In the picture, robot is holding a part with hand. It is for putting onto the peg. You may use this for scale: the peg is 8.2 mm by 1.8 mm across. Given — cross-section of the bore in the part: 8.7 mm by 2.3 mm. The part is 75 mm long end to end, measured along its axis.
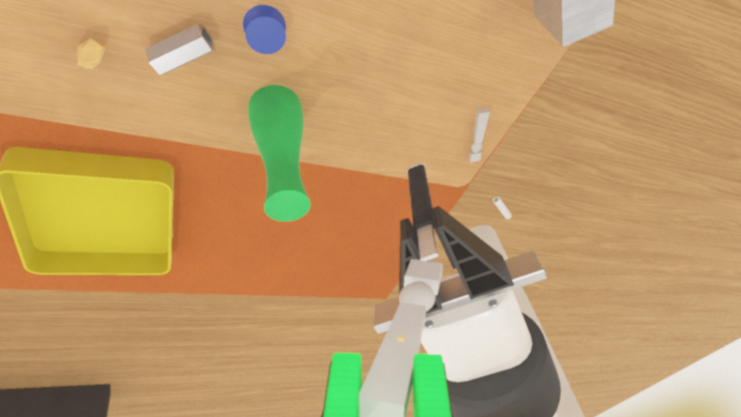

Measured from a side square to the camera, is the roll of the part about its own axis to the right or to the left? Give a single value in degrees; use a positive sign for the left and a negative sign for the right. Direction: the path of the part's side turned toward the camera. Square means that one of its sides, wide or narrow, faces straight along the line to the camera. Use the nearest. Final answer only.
12.4
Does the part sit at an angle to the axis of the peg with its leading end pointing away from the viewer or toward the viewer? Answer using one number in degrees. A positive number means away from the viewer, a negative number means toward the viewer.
4.5
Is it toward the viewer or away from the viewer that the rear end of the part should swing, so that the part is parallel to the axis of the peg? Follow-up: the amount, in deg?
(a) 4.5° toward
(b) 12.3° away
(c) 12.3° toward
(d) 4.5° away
d
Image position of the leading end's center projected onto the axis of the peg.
[431, 272]
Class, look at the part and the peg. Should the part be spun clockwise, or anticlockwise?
anticlockwise
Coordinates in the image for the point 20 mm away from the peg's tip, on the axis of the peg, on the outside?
[433, 285]
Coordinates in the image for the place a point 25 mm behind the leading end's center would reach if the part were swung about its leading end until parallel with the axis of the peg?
[431, 306]
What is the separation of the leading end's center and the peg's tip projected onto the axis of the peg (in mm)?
11.3
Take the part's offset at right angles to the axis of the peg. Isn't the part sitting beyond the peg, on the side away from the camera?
No
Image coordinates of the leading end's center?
[426, 267]
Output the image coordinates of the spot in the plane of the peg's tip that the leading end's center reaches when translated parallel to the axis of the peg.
[424, 252]
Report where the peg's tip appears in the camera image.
[429, 257]
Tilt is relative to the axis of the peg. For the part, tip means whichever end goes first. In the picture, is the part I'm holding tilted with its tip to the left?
No
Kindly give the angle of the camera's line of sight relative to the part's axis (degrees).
32.7
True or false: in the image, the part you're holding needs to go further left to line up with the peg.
False
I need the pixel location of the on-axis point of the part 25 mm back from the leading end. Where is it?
[415, 303]
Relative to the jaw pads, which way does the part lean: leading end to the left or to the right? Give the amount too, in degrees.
13.7° right
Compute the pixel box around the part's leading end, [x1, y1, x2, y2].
[410, 258, 442, 276]
